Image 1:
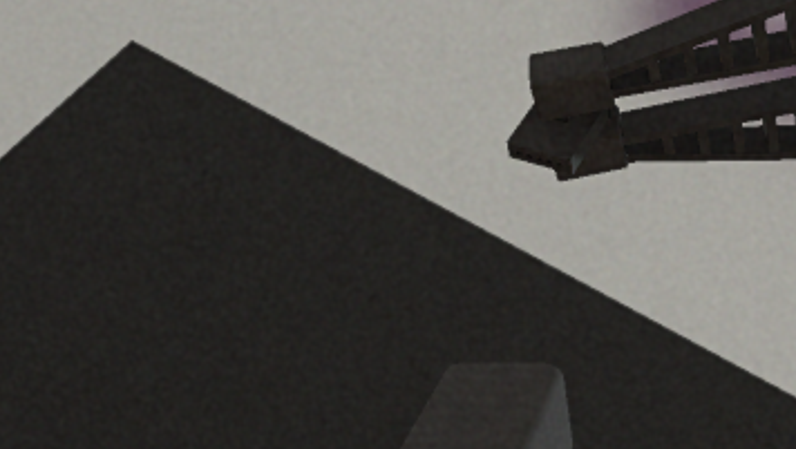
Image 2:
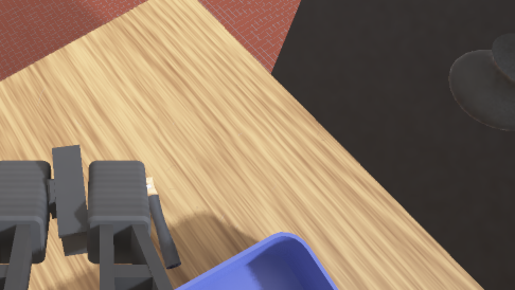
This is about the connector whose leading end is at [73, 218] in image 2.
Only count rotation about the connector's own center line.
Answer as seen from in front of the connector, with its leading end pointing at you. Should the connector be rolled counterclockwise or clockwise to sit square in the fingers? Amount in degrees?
Counterclockwise, 8°
